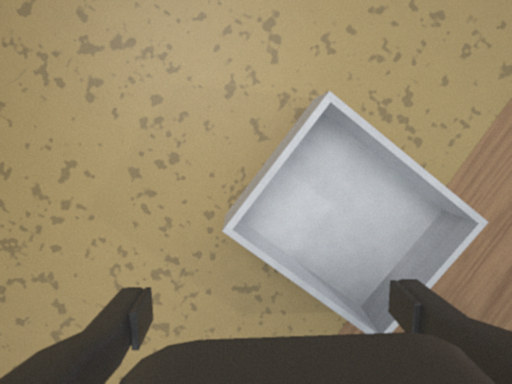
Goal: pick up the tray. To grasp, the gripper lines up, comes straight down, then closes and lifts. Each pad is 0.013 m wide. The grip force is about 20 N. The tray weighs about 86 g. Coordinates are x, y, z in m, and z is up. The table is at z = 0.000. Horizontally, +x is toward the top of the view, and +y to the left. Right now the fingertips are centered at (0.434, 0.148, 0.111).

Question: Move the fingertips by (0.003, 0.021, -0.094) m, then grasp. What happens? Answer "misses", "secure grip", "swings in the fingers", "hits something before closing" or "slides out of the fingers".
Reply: secure grip
